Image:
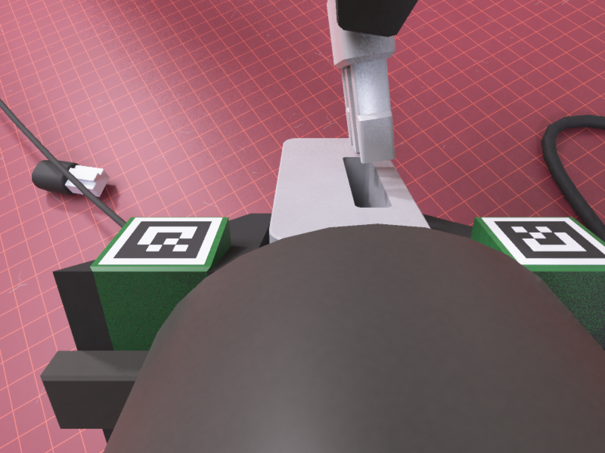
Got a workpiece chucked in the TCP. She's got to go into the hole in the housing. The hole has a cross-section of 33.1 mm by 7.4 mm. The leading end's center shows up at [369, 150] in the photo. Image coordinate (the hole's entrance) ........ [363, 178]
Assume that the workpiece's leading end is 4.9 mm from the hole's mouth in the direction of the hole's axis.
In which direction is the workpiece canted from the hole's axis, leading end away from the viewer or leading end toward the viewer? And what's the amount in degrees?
6 degrees toward
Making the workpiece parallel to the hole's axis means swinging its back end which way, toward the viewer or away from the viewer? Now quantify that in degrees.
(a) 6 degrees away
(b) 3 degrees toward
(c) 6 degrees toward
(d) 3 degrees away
c
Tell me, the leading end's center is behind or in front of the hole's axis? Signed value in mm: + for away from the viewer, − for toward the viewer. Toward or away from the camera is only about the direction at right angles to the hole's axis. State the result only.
6.4
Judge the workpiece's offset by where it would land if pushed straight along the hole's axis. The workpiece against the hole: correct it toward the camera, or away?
toward the camera
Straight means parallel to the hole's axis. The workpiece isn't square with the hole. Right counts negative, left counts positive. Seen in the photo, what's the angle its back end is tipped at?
10°
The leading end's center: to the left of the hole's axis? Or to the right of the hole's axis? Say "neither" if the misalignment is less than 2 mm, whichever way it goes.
neither
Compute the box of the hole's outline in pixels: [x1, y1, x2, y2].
[342, 156, 393, 207]
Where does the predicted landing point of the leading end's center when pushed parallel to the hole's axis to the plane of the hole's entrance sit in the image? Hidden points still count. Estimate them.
[368, 169]
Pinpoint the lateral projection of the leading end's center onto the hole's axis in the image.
[365, 158]
